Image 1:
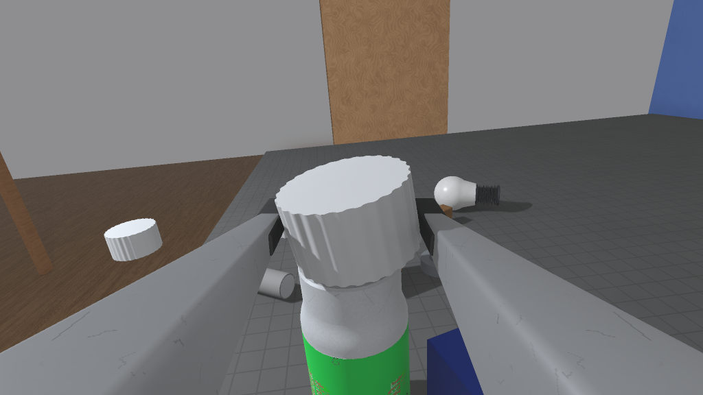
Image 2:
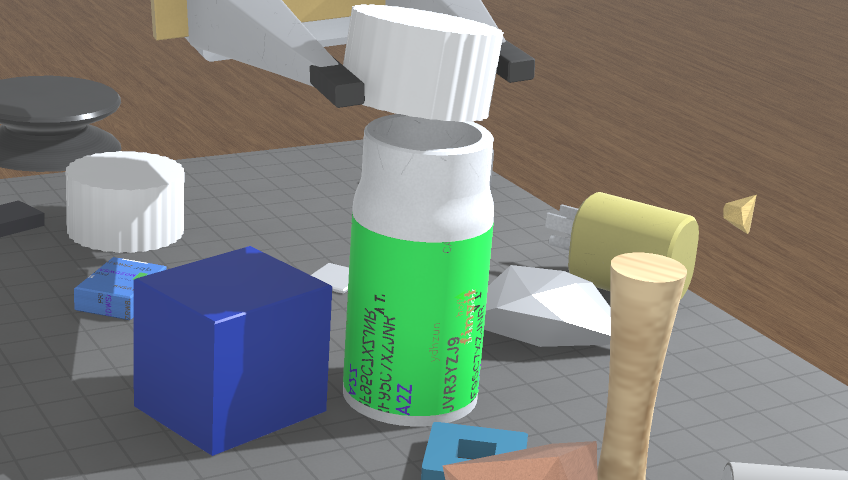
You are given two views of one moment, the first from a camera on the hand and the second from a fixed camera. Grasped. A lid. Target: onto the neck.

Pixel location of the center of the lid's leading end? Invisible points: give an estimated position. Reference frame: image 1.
(357, 244)

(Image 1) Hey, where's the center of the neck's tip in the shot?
(349, 258)

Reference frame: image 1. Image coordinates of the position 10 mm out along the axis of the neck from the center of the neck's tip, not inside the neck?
(347, 237)

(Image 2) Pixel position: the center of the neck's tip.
(429, 131)

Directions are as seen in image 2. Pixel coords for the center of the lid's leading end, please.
(413, 103)

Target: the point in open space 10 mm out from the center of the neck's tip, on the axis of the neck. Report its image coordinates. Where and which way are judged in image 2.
(431, 102)

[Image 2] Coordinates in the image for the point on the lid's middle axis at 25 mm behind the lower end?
(426, 28)

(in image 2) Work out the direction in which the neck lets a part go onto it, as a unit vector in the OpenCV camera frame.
[-0.07, 0.93, 0.37]

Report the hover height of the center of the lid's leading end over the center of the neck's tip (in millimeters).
9 mm

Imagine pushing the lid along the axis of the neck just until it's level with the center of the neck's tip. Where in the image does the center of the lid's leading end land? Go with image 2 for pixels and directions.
(412, 128)

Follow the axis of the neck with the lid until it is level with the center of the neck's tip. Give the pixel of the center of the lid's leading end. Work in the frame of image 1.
(359, 263)

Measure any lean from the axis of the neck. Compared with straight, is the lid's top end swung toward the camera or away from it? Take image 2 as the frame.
The top end is swung away from the camera.

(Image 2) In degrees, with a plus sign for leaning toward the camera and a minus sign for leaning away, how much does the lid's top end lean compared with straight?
-7°

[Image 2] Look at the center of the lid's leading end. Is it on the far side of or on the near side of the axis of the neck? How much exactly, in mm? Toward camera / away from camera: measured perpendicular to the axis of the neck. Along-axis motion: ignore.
far side, 2 mm

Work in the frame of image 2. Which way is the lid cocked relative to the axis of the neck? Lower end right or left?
left

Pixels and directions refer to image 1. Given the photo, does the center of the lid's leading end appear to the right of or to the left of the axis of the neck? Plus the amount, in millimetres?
right, 4 mm
